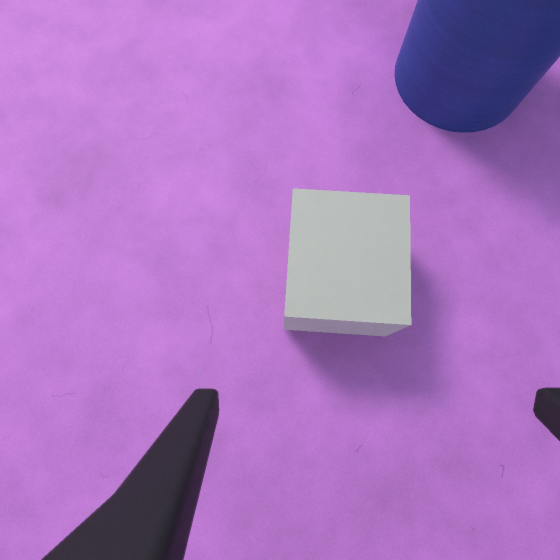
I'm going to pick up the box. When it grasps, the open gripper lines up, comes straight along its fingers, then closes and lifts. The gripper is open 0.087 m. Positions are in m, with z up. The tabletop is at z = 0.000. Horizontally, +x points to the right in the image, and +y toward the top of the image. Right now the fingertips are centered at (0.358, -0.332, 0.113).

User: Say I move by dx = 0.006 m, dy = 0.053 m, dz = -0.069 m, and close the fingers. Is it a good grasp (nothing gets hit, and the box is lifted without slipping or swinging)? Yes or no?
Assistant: Yes

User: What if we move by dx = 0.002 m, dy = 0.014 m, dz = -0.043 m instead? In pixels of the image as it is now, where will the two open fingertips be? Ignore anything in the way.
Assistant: (242, 357) and (466, 357)

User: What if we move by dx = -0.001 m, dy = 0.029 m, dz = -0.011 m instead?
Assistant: (225, 305) and (497, 303)

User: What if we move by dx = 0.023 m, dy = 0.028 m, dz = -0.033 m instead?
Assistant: (296, 319) and (531, 318)
